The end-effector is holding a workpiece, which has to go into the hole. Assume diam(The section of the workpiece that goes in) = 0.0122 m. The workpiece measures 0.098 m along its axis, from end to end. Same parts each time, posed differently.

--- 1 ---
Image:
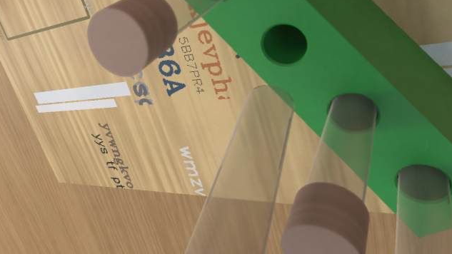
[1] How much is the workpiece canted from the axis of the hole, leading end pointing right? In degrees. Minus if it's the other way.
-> -6.9
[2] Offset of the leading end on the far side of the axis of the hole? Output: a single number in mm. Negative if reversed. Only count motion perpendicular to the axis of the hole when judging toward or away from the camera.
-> 5.8

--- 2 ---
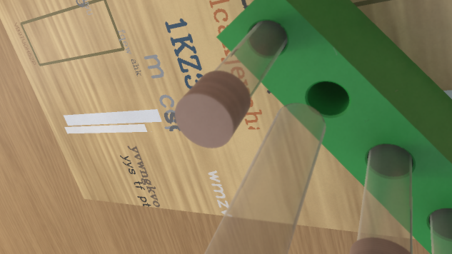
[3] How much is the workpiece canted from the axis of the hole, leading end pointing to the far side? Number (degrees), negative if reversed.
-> 0.0
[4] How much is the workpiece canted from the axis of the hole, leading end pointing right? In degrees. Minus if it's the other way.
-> 0.0
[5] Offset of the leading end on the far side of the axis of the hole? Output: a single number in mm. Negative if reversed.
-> -10.9

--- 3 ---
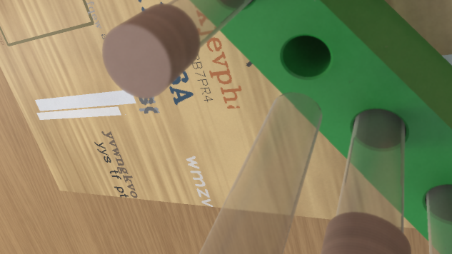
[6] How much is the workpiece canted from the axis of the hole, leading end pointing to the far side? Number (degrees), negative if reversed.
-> -2.0
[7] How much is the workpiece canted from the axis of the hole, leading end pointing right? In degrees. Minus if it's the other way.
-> -1.3
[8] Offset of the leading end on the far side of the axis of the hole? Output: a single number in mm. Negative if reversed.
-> 6.5
